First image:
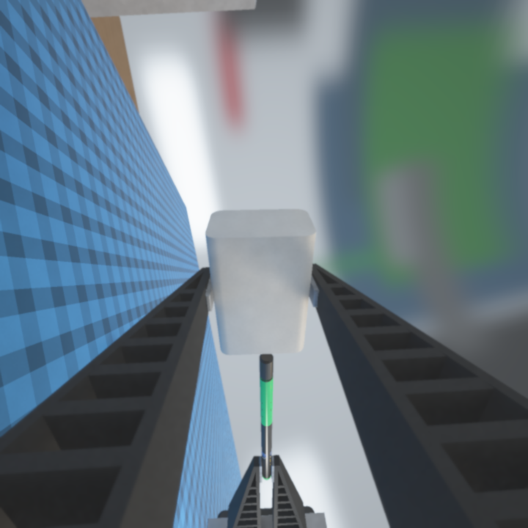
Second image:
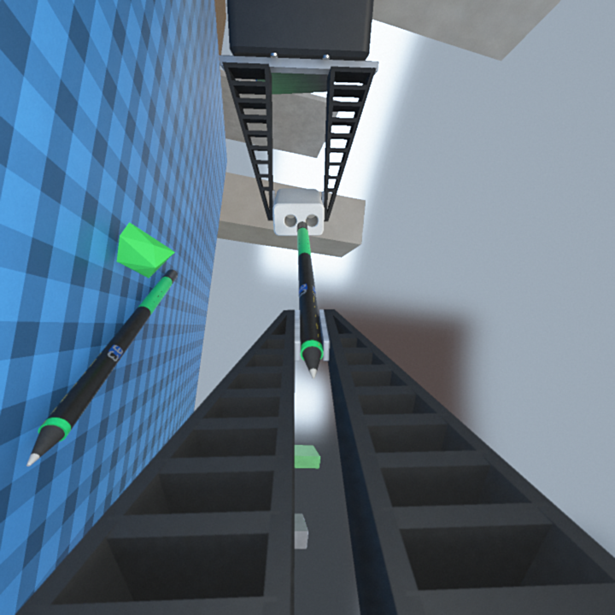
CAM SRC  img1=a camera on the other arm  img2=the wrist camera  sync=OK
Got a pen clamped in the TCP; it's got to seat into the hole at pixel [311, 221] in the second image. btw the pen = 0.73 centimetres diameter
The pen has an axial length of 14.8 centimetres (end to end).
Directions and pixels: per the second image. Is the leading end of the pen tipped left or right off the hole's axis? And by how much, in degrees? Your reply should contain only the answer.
0°
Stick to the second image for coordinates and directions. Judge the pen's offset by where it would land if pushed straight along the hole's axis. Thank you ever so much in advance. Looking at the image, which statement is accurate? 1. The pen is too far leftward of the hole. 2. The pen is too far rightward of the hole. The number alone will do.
1
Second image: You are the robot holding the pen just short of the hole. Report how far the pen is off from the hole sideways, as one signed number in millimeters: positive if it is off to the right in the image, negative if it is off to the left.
-7.3 mm
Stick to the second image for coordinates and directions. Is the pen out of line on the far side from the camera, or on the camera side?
On the camera side, 1.6 mm.
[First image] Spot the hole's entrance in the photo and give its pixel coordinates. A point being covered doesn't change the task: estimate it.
(282, 333)
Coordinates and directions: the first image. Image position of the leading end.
(266, 356)
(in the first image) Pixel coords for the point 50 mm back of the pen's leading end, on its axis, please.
(266, 411)
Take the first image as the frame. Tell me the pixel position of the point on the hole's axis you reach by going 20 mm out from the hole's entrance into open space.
(280, 361)
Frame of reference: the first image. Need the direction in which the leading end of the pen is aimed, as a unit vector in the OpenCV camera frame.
[-0.01, -0.84, -0.54]
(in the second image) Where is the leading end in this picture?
(302, 226)
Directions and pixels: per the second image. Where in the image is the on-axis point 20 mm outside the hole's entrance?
(313, 229)
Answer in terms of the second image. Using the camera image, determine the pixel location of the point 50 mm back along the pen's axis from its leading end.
(304, 252)
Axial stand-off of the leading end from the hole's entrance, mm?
15.0 mm
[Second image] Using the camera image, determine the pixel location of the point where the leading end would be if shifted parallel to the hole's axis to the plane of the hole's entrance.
(301, 220)
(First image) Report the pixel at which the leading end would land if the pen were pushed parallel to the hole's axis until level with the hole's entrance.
(266, 335)
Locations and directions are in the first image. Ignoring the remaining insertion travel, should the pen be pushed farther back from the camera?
Yes.
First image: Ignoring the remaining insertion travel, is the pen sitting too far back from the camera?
No.
